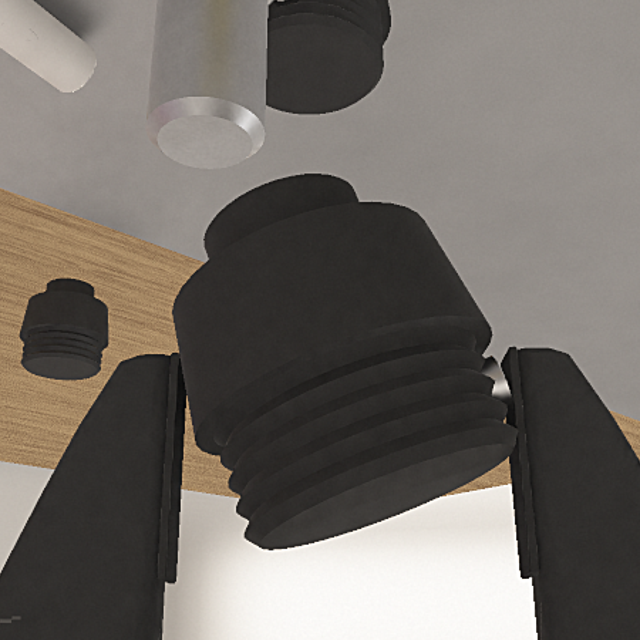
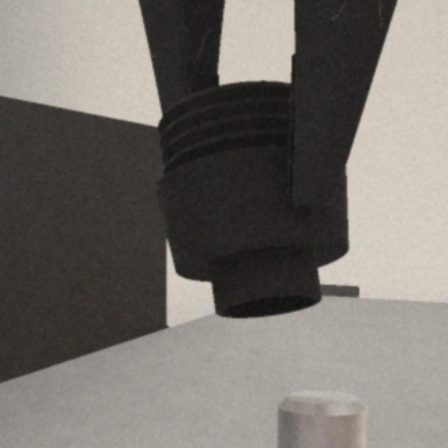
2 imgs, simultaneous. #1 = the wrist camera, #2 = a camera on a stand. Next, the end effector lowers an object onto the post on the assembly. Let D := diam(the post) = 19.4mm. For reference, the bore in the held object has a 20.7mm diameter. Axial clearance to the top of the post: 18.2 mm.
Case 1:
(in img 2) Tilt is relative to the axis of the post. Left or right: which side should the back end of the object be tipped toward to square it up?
Right
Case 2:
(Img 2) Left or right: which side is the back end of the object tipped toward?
Left
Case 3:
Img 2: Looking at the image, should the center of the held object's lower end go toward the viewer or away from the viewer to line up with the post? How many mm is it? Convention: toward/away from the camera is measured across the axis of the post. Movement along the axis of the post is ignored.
toward, 8 mm
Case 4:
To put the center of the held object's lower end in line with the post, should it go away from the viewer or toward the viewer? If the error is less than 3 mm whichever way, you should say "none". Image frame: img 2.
toward
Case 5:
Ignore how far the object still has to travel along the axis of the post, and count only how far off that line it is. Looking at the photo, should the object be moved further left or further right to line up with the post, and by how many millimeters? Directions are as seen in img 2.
Further right, 12 mm
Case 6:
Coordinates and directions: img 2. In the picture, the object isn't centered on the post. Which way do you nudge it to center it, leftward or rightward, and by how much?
Rightward, 12 mm
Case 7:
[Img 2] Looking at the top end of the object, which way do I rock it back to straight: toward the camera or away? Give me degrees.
Toward the camera, 17°
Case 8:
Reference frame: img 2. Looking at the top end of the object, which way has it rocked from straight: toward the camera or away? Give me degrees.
Away from the camera, 17°
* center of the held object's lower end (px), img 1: (280, 220)
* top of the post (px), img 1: (205, 143)
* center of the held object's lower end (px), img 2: (269, 306)
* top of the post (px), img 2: (323, 397)
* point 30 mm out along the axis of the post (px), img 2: (327, 255)
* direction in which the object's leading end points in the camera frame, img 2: [0.14, 0.99, -0.04]
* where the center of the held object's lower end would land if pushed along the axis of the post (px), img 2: (267, 388)
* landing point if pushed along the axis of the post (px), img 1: (281, 118)
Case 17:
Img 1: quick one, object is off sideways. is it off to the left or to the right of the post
to the right
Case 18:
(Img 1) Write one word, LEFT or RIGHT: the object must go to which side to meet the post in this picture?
LEFT
